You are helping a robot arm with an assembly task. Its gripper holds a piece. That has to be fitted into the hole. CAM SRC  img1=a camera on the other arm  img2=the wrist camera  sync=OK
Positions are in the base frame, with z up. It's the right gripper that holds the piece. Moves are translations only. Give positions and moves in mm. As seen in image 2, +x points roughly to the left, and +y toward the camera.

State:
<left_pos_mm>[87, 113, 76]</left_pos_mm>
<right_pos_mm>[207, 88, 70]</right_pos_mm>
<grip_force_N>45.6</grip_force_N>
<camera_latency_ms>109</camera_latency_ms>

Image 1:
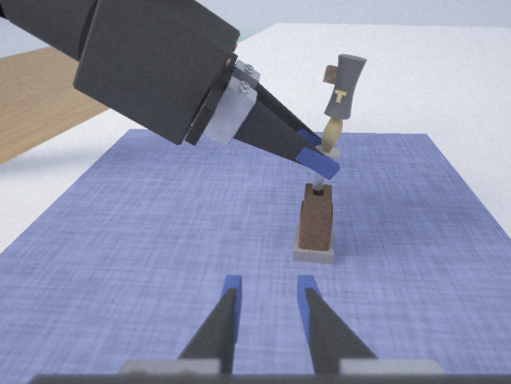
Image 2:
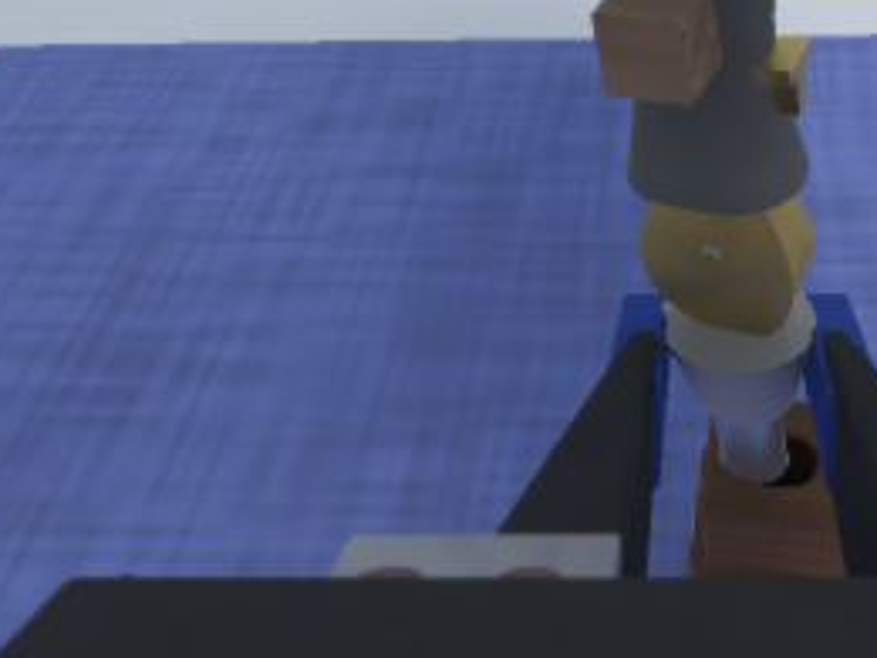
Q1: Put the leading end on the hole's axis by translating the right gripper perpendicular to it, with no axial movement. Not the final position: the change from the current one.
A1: [-4, -1, 0]
